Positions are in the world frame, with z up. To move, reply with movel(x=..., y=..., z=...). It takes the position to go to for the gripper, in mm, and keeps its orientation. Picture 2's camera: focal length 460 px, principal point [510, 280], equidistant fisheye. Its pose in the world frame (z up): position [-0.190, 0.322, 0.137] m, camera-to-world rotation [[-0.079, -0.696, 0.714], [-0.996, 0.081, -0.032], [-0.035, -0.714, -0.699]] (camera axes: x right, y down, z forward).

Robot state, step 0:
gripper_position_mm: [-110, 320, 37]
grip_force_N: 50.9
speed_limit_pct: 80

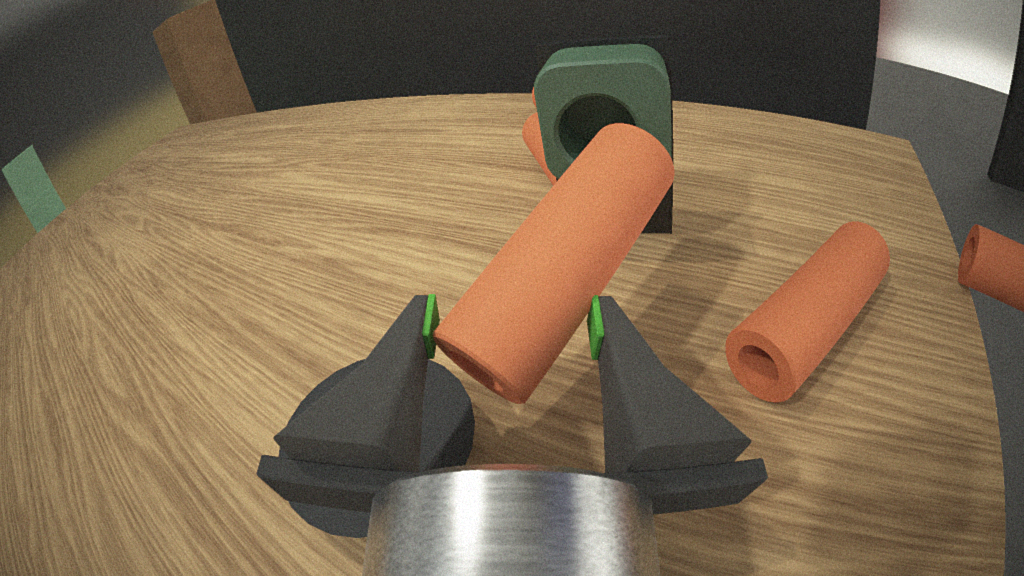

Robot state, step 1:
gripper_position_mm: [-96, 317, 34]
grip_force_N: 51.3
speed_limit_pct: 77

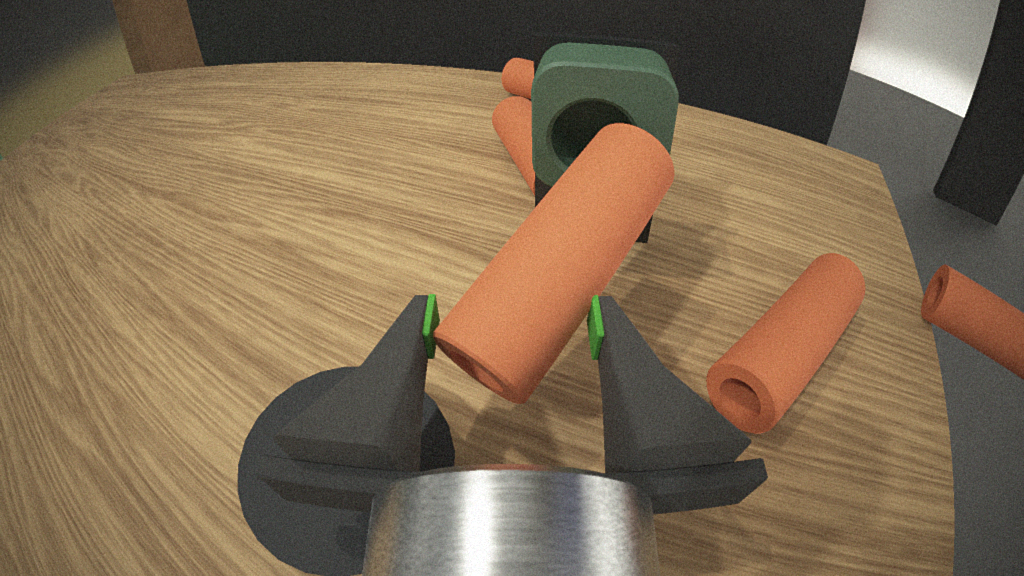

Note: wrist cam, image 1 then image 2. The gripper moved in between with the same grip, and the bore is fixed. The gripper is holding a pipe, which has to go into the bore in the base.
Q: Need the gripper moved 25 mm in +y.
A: movel(x=-96, y=342, z=34)
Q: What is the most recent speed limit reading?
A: 77%
